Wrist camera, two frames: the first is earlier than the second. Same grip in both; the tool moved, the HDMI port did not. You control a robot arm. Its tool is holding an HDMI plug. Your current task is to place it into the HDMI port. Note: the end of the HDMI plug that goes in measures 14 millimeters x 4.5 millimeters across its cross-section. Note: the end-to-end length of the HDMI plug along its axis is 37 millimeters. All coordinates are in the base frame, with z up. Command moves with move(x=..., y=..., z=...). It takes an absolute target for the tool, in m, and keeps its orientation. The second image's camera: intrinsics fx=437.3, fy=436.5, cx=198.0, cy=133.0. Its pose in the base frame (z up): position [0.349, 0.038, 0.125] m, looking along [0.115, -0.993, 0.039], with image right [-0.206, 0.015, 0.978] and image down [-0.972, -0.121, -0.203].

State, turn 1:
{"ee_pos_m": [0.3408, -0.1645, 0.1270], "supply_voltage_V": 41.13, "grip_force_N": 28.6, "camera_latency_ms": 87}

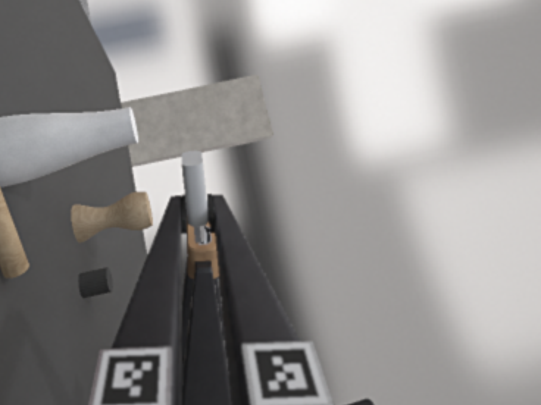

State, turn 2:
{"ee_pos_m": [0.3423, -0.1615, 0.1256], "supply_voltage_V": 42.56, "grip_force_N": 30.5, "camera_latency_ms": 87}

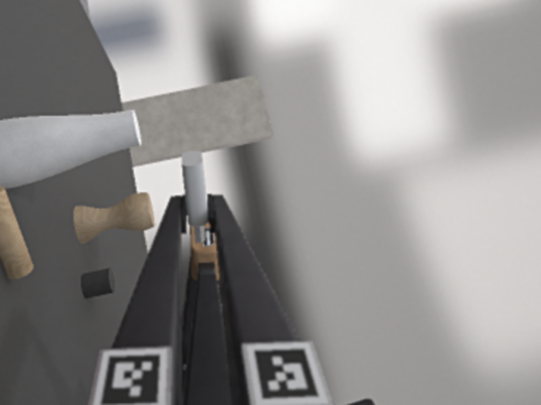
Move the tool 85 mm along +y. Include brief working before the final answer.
Now at [0.3423, -0.1615, 0.1256]
Move by [0.0000, 0.0850, 0.0000]
x: 0.3423 + 0.0000 = 0.3423
y: -0.1615 + 0.0850 = -0.0765
z: 0.1256 + 0.0000 = 0.1256
Answer: move(x=0.3423, y=-0.0765, z=0.1256)

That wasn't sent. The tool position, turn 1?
[0.3408, -0.1645, 0.1270]
